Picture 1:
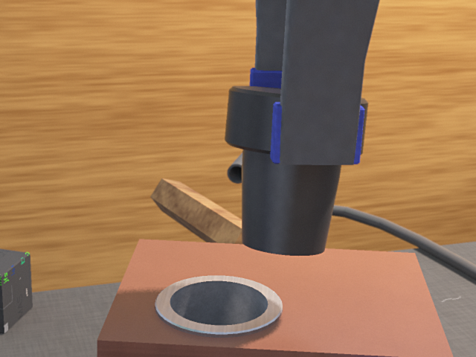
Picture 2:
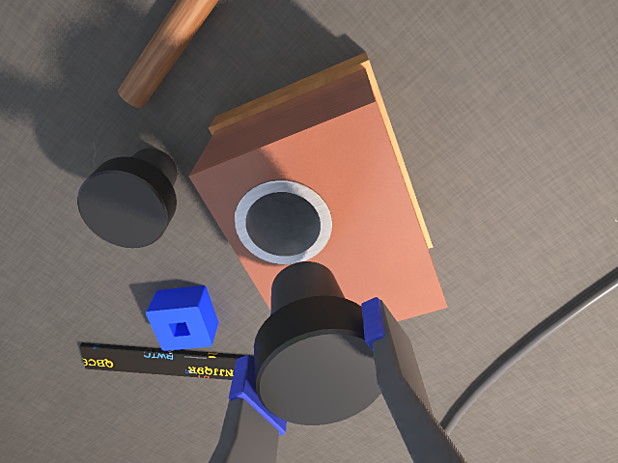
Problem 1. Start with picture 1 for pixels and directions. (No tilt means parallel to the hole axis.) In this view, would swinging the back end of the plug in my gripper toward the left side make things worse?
No

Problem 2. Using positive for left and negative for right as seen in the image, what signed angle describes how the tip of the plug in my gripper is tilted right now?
3°

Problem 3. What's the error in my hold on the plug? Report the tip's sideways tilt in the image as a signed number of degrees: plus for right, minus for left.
-3°

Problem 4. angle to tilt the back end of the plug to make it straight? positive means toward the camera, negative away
+10°

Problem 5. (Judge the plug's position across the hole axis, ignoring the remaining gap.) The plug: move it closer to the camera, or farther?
Closer

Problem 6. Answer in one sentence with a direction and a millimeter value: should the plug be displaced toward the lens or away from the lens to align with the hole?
It should be displaced 1.5 mm toward the lens.

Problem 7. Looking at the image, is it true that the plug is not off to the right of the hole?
No

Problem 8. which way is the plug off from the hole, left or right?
right

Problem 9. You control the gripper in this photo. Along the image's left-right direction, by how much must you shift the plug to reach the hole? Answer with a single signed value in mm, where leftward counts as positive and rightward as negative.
+18.4 mm
